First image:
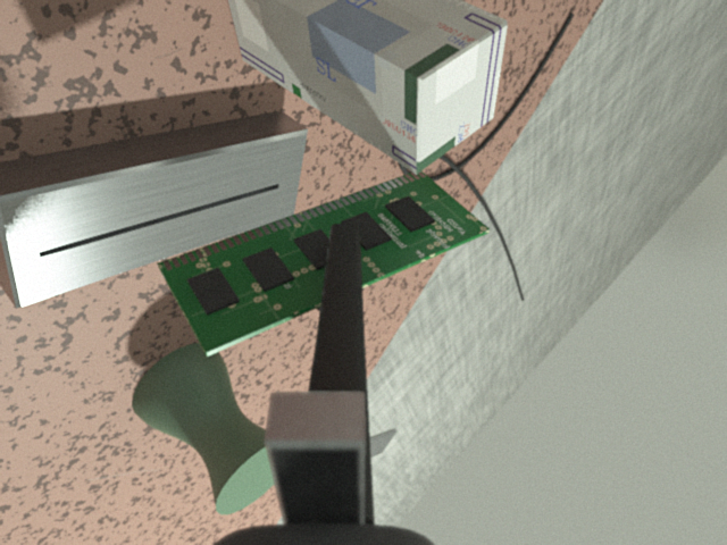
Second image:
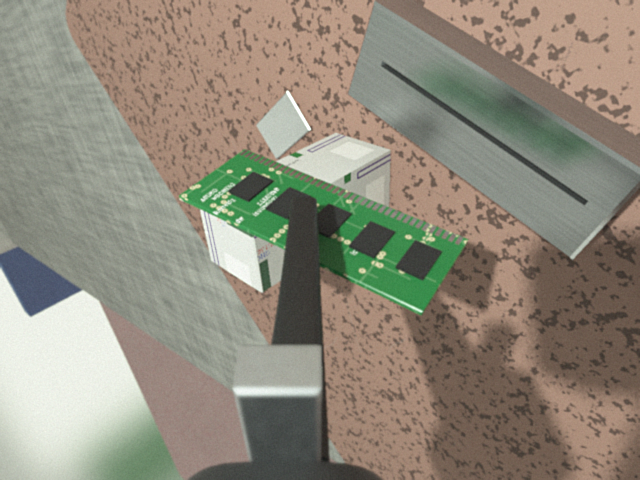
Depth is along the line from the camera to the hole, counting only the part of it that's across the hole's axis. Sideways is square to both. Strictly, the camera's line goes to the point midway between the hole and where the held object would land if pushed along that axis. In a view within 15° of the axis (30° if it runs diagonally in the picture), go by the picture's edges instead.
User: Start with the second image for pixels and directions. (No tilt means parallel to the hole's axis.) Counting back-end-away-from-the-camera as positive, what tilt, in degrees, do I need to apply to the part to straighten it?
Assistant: 5.4 degrees
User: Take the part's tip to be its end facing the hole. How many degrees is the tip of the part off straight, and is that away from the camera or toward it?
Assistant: 5.4°, away from the camera
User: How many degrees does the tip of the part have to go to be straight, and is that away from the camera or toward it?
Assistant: 5.4°, toward the camera
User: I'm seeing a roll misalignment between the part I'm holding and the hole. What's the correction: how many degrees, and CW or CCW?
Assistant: 11.7° CW
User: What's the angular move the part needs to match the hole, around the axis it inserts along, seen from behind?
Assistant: 11.7 degrees clockwise
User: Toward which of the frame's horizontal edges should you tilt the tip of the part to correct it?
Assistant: Toward the bottom edge
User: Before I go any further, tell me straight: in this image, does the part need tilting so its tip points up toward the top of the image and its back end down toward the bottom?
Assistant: No
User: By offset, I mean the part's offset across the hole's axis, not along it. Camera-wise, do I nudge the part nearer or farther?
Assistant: nearer
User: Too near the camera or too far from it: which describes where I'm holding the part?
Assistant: Too far from it.
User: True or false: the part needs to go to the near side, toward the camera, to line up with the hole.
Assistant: True
